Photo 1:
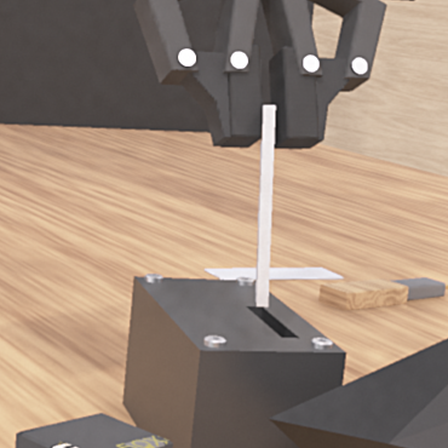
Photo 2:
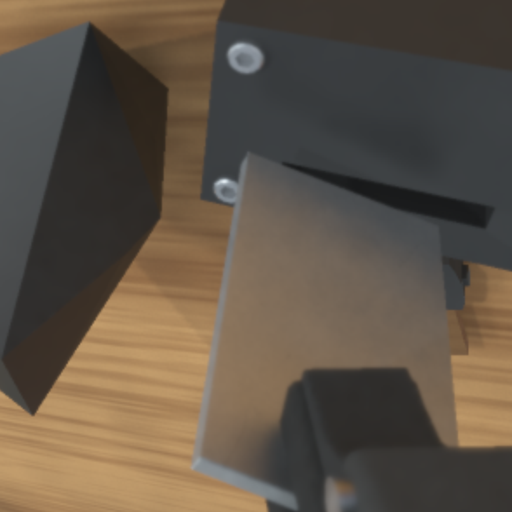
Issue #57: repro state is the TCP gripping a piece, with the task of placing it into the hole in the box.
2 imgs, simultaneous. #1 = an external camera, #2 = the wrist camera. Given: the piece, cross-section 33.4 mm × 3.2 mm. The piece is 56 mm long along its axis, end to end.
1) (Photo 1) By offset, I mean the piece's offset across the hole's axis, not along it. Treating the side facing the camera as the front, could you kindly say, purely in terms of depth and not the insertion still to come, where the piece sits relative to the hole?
In front of it
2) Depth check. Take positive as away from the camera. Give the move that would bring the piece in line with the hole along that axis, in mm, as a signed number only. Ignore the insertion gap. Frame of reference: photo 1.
+9.1
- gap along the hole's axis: 8.8 mm
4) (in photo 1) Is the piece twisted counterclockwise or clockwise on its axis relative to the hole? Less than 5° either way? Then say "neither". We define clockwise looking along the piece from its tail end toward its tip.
clockwise
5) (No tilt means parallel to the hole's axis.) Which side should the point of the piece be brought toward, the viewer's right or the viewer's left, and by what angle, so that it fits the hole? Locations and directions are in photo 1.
The viewer's left, 4°
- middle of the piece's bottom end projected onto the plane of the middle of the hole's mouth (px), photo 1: (258, 327)
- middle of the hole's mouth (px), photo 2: (381, 194)
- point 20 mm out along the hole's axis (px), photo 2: (370, 281)
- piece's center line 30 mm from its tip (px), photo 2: (334, 339)
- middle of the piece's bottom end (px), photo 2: (339, 194)
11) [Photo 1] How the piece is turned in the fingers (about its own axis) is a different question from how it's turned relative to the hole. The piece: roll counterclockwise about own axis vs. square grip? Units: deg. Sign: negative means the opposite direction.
-17
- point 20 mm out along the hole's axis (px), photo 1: (278, 255)
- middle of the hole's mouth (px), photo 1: (271, 321)
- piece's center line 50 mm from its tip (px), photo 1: (267, 125)
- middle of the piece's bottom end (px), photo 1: (261, 298)
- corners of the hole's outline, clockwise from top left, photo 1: (245, 306), (262, 306), (299, 338), (281, 337)
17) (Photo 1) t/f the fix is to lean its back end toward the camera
true
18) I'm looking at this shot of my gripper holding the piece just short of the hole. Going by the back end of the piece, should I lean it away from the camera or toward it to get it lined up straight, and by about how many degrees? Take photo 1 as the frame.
Toward the camera, 4°
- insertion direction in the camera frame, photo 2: [0.34, -0.64, 0.69]
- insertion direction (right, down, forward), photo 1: [-0.11, 0.98, 0.17]
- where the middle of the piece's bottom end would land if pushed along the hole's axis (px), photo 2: (345, 159)
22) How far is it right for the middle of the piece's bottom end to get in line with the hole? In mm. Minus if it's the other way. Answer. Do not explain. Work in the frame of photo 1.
3.7
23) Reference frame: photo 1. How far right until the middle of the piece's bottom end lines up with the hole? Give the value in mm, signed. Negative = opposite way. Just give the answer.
3.7
